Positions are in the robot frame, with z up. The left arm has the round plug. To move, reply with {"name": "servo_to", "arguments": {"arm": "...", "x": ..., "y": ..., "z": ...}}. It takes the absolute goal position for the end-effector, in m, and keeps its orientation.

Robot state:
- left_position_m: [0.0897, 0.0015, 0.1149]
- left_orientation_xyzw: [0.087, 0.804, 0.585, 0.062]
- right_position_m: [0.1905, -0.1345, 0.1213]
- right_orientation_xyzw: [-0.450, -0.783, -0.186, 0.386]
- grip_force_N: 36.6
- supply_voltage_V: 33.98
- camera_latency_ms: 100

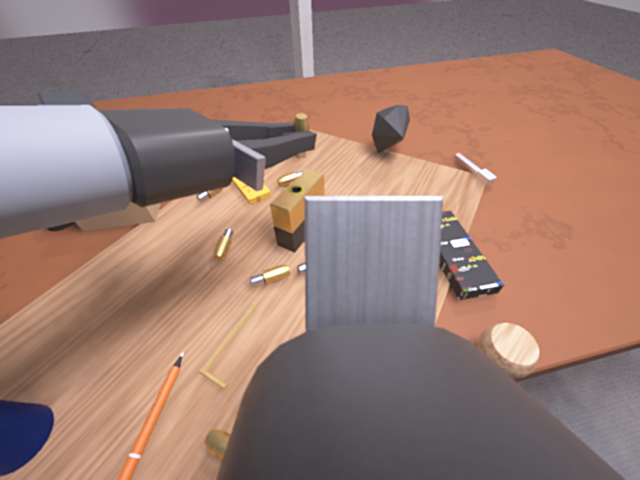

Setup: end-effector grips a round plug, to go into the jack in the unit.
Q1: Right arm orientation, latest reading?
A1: [-0.450, -0.783, -0.186, 0.386]
